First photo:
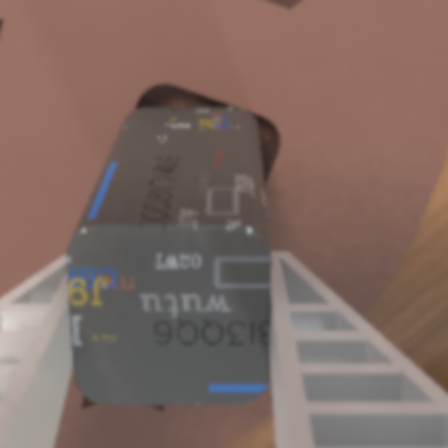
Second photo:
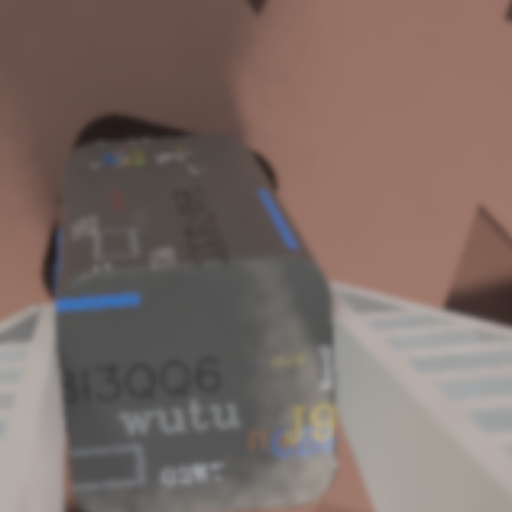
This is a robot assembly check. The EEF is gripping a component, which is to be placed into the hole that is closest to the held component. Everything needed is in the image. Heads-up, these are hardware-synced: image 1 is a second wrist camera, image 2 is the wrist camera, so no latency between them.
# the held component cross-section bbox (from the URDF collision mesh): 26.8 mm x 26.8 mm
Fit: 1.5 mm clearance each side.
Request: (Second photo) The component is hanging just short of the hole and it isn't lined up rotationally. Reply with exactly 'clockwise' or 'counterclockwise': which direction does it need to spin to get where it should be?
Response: clockwise
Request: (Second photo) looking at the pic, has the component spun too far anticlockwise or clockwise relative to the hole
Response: anticlockwise
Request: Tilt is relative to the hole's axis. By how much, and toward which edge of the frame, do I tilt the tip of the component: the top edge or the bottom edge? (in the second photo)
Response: 2° toward the bottom edge
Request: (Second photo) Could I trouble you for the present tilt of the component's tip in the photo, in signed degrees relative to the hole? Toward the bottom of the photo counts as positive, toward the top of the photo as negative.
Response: -2°
